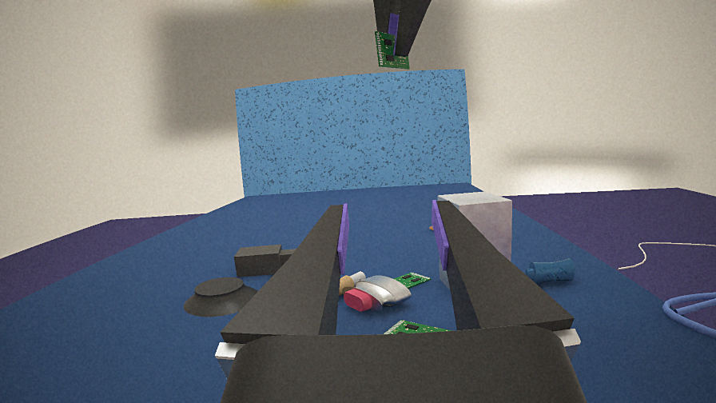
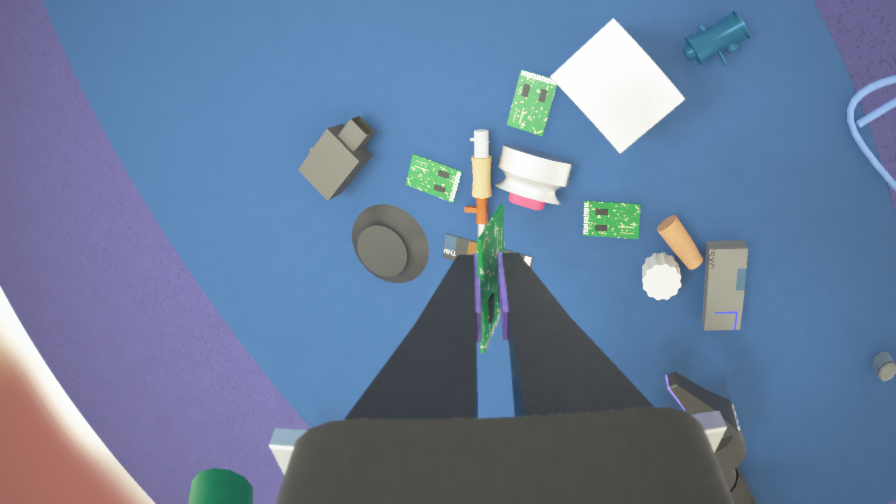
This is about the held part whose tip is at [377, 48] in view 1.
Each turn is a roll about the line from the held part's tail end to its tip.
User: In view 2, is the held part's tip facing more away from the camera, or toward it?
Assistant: Away

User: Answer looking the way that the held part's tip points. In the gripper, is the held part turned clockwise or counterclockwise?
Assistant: Clockwise

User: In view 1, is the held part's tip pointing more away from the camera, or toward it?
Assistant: Toward
